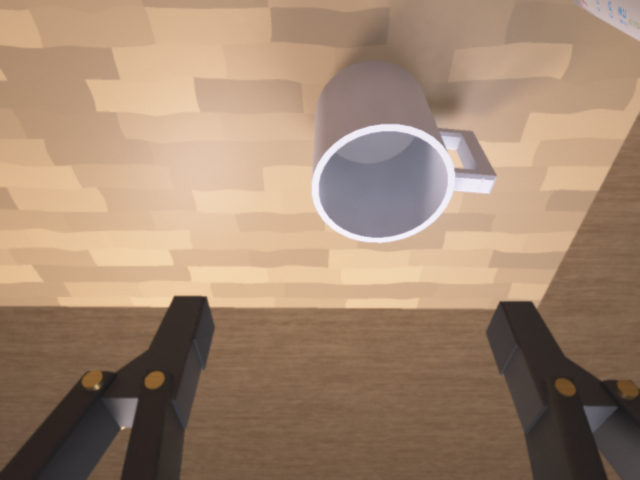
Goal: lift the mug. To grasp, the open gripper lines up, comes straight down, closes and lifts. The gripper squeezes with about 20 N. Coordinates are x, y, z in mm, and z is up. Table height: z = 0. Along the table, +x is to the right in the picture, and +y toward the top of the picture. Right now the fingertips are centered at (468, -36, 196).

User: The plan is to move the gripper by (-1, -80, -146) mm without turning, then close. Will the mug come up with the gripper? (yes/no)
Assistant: no

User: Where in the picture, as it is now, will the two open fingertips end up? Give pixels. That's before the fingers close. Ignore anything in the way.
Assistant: (271, 218) and (397, 220)

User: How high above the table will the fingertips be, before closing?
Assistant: 50 mm

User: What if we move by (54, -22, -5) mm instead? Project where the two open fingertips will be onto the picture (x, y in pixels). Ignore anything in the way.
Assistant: (379, 342) and (625, 346)

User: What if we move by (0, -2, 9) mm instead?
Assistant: (205, 341) and (499, 346)
